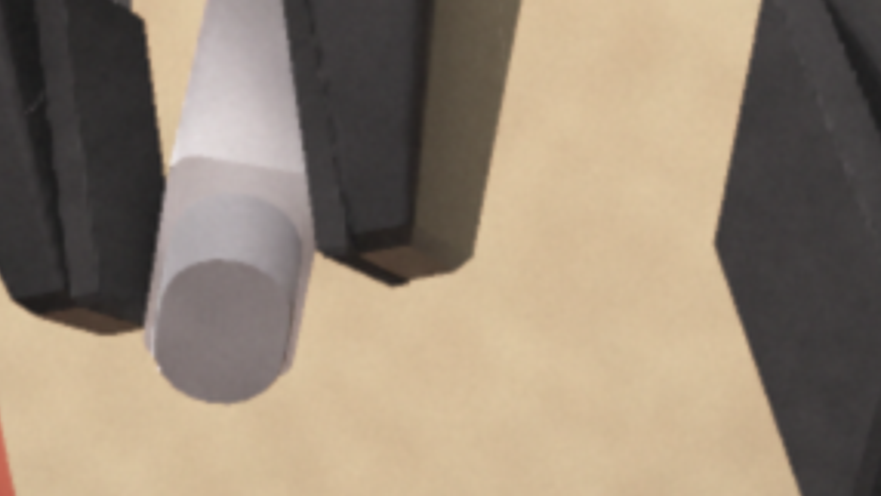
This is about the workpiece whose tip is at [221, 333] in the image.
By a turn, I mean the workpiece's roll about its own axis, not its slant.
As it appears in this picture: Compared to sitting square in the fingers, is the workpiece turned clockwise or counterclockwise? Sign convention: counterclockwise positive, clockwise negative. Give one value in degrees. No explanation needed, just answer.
-26.2
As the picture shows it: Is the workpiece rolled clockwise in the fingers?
Yes
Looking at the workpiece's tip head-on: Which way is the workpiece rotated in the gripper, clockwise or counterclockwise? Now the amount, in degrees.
Clockwise, 26.2 degrees
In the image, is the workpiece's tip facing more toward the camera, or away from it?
Toward
